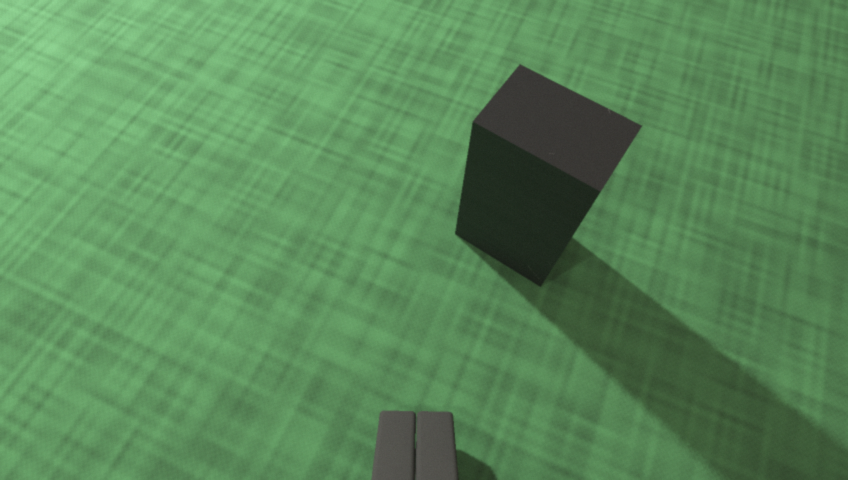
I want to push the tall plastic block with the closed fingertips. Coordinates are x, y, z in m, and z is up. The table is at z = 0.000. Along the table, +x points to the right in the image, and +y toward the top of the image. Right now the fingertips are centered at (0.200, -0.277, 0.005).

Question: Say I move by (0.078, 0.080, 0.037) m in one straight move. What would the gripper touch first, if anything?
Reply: The tall plastic block
